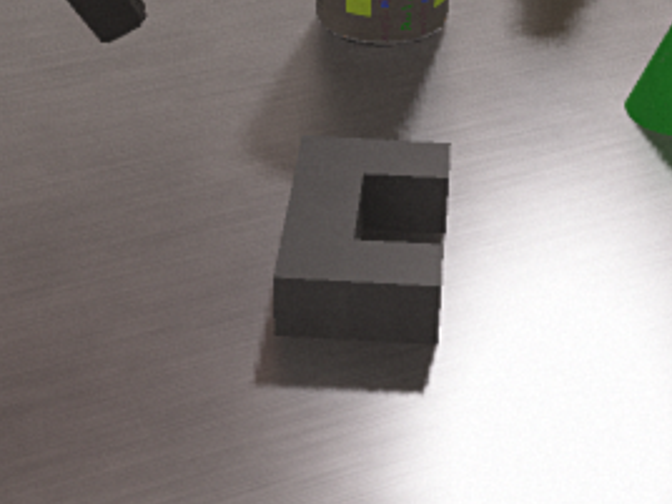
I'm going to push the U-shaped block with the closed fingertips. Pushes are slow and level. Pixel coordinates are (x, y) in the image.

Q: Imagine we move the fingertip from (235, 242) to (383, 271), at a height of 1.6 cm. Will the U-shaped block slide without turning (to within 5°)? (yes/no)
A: no
